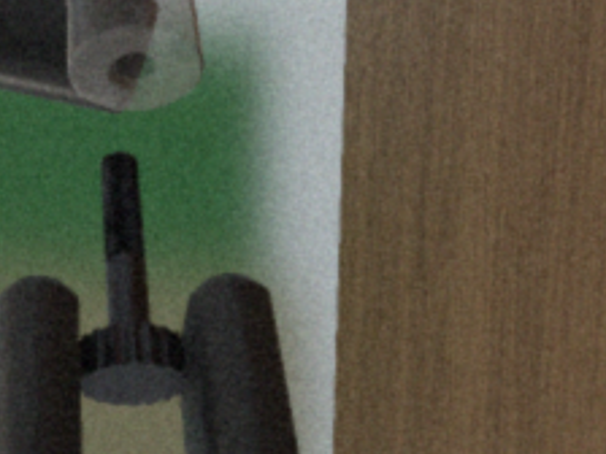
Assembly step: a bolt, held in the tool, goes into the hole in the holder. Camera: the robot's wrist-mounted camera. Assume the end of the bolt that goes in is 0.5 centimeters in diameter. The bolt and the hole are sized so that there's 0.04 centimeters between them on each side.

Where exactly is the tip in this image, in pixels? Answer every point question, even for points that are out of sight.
(119, 161)
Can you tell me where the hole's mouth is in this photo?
(136, 71)
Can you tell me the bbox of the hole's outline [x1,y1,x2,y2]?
[115, 58, 156, 84]
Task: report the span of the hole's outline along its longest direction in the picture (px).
42 px
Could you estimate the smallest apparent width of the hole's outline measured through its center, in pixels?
26 px
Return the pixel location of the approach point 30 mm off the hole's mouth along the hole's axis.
(153, 274)
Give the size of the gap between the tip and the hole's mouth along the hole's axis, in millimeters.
13.2 mm
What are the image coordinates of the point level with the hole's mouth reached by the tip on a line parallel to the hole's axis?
(114, 81)
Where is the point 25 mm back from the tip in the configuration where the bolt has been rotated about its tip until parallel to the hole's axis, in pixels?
(131, 353)
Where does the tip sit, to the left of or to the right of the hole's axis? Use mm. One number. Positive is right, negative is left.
-3.1
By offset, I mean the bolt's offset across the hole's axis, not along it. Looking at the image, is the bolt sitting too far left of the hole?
Yes
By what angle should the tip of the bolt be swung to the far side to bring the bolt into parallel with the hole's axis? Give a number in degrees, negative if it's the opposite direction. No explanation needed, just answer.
0.0
